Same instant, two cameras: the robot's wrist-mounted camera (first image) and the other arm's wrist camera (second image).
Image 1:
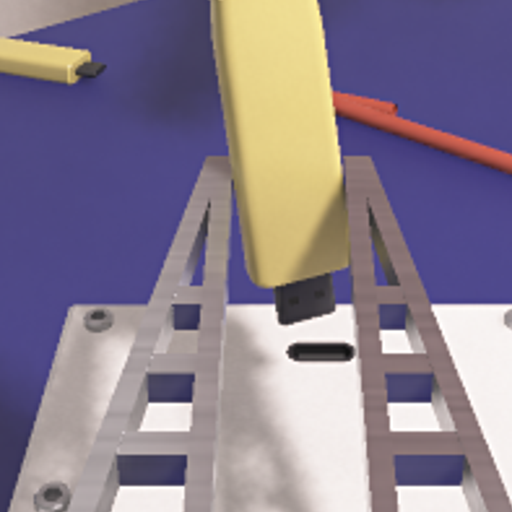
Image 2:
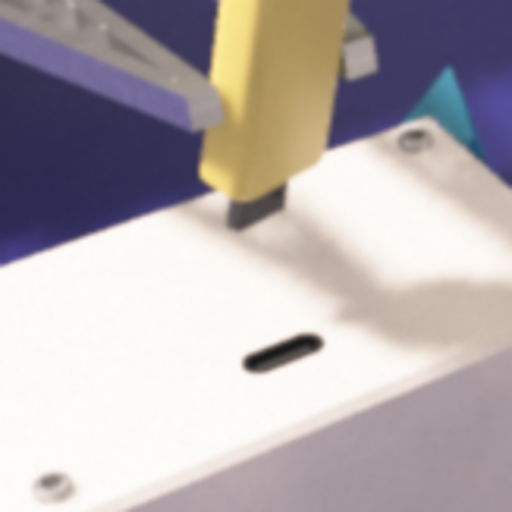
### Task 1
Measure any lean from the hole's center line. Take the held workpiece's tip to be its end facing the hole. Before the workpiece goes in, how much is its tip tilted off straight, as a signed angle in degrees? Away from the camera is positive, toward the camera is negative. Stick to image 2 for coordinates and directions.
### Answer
+4.5°
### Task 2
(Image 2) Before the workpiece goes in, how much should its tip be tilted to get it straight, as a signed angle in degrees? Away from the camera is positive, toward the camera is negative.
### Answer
-4.5°
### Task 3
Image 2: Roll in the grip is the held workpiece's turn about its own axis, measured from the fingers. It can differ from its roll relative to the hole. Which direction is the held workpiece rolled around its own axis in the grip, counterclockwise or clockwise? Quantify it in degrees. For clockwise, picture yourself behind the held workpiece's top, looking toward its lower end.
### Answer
15.4 deg counterclockwise
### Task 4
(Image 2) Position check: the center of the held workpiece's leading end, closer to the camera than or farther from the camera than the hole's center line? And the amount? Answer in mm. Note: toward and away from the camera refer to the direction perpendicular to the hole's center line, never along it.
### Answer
9.1 mm farther
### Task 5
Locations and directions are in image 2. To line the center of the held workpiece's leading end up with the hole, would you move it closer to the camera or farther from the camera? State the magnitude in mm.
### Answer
9.1 mm closer
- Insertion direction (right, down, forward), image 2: [-0.03, 0.80, 0.60]
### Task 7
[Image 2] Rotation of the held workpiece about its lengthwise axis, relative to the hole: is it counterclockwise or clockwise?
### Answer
Counterclockwise
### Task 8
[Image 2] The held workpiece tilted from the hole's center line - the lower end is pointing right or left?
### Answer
Left
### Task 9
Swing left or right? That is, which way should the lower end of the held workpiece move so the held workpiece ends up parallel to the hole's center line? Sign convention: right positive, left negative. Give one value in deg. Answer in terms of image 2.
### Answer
10.5
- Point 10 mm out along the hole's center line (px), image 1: (322, 293)
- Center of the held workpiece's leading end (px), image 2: (255, 216)
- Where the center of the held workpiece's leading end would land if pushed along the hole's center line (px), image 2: (264, 304)
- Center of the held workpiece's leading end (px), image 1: (307, 316)
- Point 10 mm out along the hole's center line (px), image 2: (276, 283)
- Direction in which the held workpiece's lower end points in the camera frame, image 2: [-0.22, 0.76, 0.61]
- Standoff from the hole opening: 12.7 mm
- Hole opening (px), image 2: (283, 353)
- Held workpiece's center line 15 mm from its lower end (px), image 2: (270, 110)
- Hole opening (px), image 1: (321, 352)
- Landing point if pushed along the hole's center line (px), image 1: (306, 395)
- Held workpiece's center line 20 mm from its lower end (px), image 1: (287, 176)
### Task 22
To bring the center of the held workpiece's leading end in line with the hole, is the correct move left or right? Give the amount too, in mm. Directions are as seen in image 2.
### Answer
1.6 mm right
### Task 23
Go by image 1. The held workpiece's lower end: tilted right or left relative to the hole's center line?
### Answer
Right
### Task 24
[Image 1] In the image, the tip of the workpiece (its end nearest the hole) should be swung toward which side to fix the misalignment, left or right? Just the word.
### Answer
left
